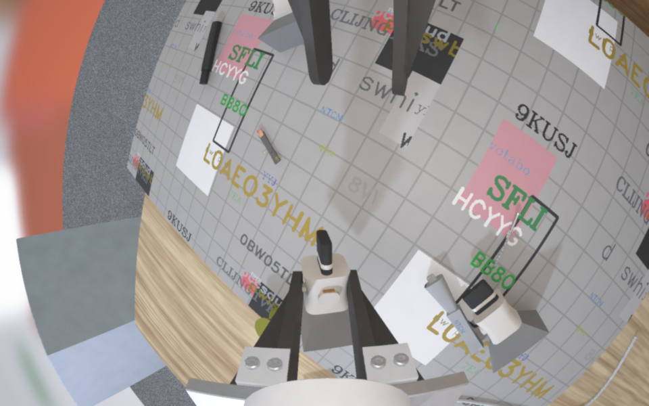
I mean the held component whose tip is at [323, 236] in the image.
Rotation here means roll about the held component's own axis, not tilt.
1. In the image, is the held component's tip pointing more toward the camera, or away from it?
toward
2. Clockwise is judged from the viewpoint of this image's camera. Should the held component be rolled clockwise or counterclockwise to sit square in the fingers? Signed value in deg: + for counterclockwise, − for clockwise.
-9
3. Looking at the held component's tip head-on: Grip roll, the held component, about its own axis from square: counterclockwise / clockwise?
counterclockwise
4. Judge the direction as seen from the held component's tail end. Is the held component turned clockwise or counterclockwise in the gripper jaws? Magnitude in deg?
clockwise, 9°
